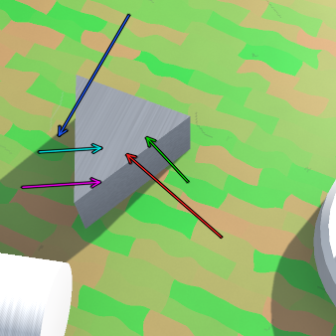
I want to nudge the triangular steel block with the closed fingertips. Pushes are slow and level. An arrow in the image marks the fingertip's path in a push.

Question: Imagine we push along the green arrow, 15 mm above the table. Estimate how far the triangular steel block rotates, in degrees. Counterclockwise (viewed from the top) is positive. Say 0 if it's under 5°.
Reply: 32
